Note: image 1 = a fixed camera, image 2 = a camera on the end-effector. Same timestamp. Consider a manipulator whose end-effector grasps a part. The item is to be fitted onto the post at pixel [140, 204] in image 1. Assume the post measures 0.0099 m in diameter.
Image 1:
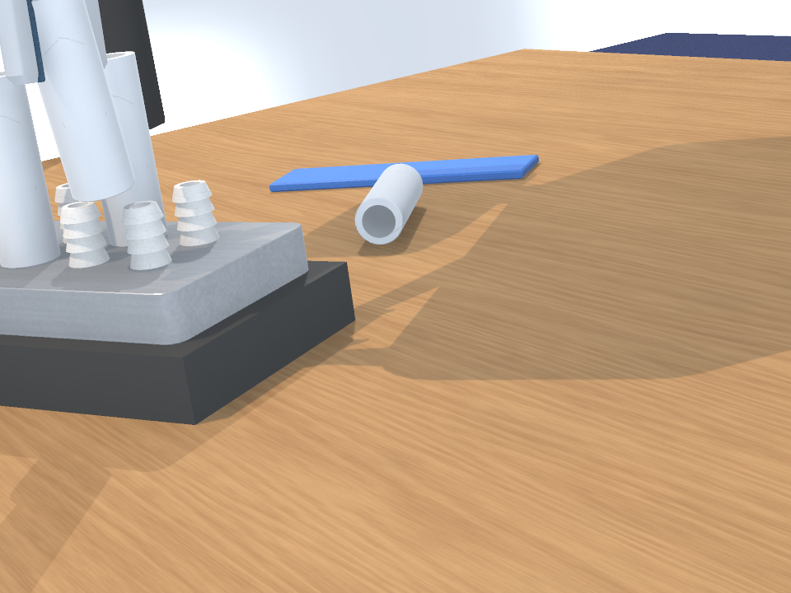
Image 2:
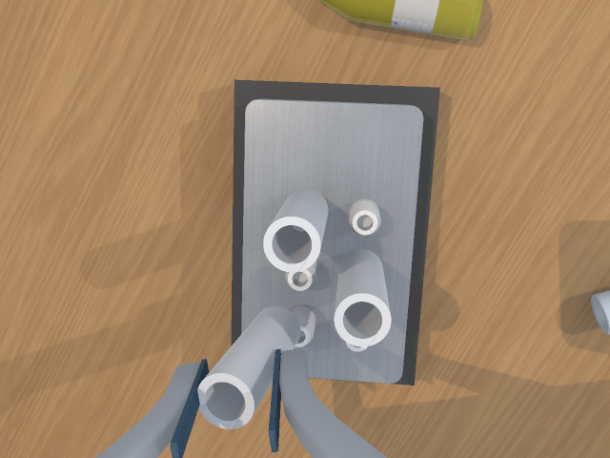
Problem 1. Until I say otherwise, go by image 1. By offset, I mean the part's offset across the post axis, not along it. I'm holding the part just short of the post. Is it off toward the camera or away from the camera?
It's off toward the camera.
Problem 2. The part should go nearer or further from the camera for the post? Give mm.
Further, 1.4 mm.
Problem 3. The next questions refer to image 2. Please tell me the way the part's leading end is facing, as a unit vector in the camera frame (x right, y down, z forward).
[0.24, -0.23, 0.94]
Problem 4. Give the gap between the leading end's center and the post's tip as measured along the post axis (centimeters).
0.53 cm
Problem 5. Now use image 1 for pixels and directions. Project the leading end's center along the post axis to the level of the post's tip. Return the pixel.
(108,211)
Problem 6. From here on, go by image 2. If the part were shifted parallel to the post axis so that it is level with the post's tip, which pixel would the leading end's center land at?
(279,322)
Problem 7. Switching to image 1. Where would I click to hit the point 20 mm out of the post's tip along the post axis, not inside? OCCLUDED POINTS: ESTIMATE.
(123,120)
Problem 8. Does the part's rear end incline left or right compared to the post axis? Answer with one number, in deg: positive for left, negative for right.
5.0
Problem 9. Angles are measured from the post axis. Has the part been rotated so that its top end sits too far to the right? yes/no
no
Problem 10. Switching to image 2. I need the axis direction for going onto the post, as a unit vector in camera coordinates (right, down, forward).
[0.09, -0.22, 0.97]
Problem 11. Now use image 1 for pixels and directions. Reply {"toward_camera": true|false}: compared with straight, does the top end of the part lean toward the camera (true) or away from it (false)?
{"toward_camera": true}
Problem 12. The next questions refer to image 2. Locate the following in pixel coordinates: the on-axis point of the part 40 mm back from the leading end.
(234,388)
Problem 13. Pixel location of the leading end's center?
(277,328)
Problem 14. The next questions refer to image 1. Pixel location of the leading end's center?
(104,189)
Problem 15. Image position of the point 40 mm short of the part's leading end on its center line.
(54,20)
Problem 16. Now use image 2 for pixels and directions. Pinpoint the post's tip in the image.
(297,336)
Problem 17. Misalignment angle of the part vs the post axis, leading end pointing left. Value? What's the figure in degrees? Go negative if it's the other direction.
-8.4
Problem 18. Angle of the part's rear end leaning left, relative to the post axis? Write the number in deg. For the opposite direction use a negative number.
8.4
